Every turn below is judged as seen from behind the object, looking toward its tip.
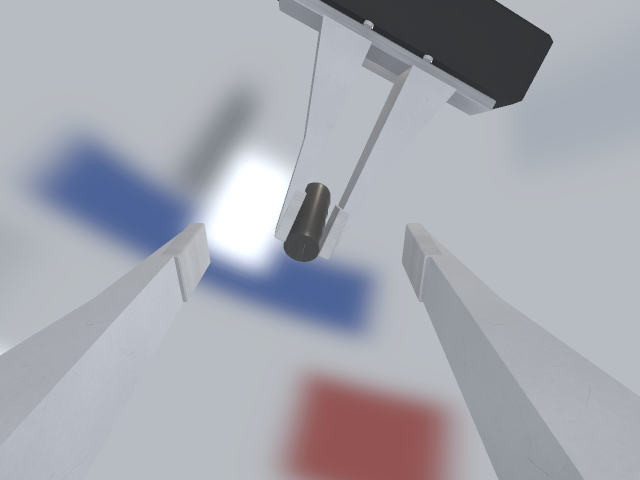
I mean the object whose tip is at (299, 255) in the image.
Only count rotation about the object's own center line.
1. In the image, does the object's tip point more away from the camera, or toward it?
Toward
